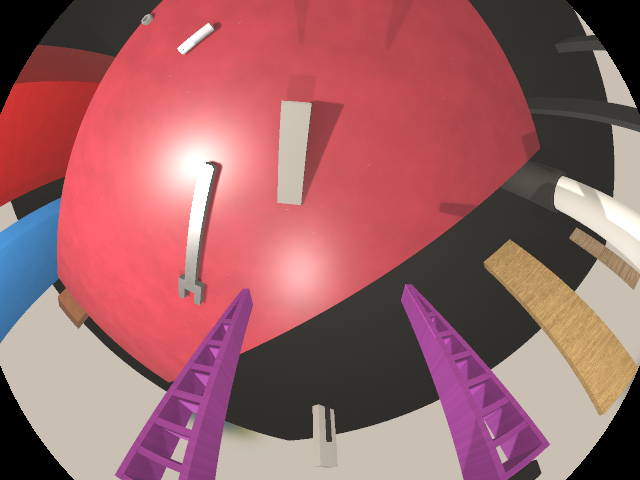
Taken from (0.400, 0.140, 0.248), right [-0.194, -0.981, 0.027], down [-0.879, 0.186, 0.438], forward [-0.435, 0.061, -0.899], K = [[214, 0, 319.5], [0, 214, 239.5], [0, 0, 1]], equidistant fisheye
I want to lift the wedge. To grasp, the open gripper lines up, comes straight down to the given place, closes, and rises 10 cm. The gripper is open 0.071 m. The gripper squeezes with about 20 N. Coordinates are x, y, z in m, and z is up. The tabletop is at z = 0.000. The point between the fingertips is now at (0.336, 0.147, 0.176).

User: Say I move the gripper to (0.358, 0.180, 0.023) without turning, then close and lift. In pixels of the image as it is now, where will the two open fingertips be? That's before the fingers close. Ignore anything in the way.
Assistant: (253, 190) and (318, 187)

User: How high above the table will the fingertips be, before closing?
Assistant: 0.023 m

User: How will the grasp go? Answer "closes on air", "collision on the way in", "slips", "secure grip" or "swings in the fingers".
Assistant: closes on air
